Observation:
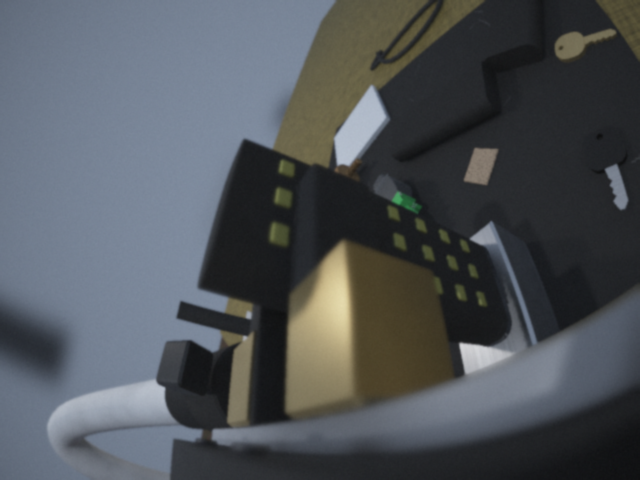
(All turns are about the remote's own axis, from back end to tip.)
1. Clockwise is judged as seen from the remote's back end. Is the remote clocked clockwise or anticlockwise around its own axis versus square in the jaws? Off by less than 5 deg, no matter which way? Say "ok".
ok
